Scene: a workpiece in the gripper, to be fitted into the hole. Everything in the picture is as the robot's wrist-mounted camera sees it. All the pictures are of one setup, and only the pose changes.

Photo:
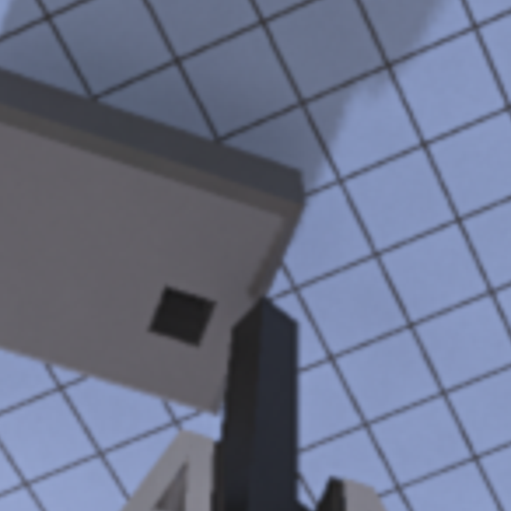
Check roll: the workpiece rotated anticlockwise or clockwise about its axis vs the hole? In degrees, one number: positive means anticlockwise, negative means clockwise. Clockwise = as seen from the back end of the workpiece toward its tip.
-21

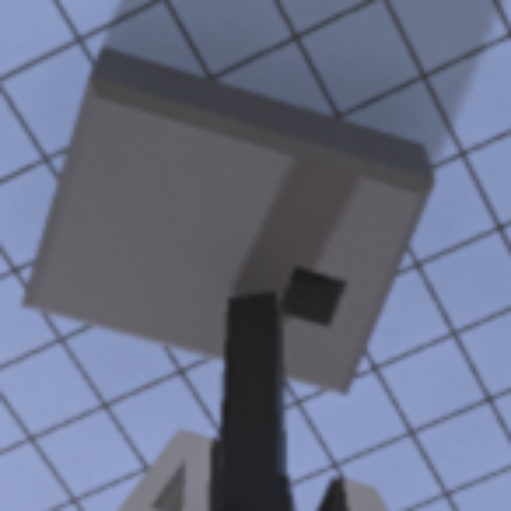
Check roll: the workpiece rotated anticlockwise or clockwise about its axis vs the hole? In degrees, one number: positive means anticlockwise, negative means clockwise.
+28

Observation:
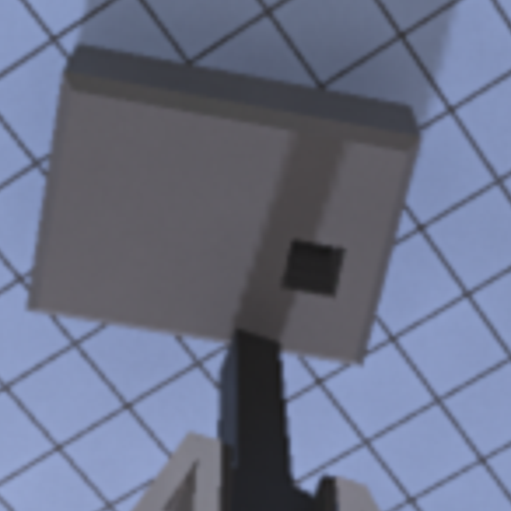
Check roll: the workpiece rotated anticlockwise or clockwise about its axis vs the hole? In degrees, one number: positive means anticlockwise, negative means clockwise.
-9
